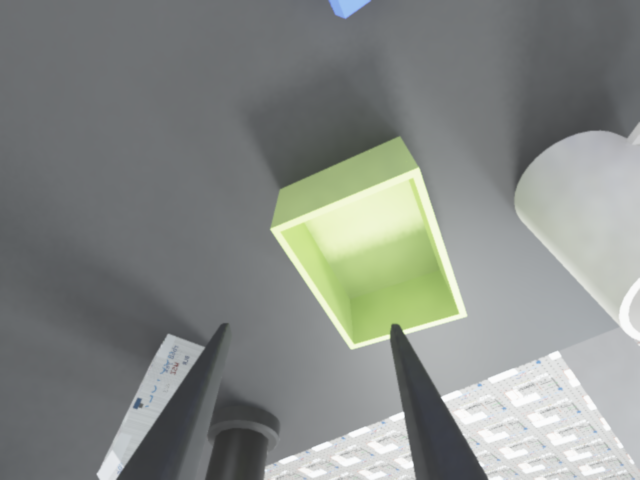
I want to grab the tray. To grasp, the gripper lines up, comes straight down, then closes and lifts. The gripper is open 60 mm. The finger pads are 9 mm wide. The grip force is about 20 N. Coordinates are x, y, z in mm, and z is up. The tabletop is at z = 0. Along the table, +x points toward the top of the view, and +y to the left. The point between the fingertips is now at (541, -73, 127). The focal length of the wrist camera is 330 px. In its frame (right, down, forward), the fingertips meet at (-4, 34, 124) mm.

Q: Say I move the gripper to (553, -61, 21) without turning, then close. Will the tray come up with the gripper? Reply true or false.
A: false
